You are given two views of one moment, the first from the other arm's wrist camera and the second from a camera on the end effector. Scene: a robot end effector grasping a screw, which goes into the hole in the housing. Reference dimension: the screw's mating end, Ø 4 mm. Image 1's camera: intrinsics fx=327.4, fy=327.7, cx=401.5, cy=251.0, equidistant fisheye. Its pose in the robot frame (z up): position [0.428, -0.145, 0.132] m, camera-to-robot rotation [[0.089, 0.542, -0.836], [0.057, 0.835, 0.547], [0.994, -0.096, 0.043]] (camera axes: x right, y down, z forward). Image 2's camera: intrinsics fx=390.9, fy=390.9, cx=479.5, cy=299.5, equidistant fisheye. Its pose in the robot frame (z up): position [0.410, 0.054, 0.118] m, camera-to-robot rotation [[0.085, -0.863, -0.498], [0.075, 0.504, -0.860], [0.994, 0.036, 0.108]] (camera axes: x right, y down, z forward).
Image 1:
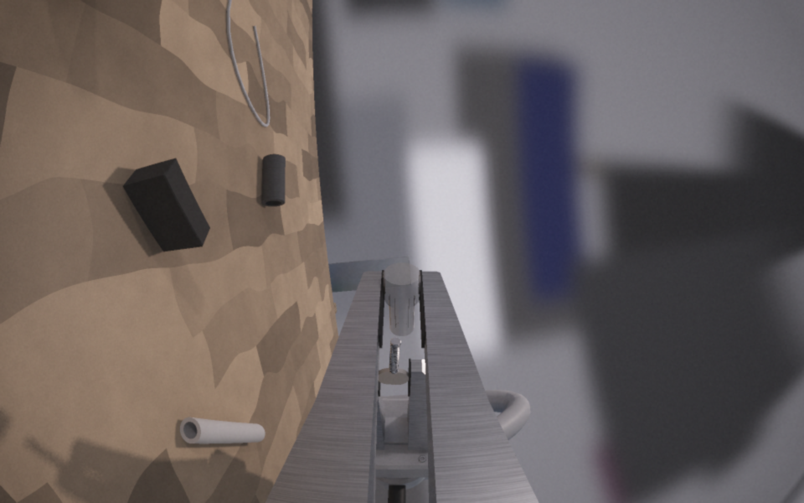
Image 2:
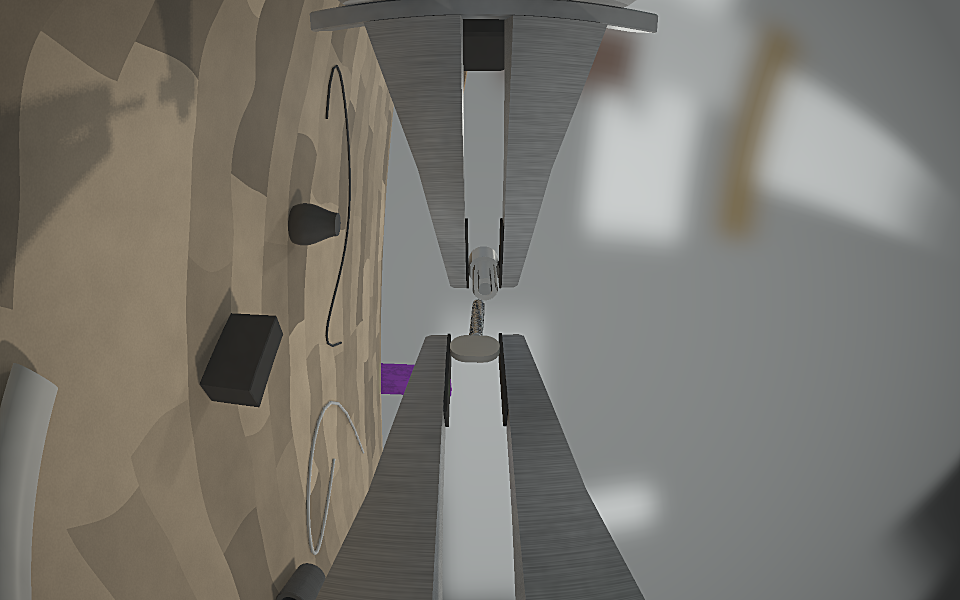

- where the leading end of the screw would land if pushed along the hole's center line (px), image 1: (395, 325)
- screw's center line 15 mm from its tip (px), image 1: (393, 364)

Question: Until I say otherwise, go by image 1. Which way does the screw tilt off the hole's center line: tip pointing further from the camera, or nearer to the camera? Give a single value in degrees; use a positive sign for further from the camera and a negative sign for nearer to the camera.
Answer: 0
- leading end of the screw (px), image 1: (395, 341)
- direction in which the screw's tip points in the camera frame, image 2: [0.04, -0.50, 0.86]
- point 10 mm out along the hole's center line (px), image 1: (401, 345)
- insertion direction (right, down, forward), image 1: [0.00, -0.84, -0.54]
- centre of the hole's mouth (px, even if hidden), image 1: (401, 327)
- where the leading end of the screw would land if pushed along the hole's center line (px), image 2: (478, 291)
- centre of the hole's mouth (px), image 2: (485, 289)
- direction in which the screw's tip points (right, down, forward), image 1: [0.06, -0.84, -0.55]
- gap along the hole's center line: 8.3 mm

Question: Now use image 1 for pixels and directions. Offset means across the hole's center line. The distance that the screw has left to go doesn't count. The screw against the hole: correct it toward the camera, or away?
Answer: toward the camera

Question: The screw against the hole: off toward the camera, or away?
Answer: away
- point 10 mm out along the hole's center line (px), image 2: (486, 304)
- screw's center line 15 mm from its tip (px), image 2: (476, 331)
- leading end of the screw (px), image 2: (478, 304)
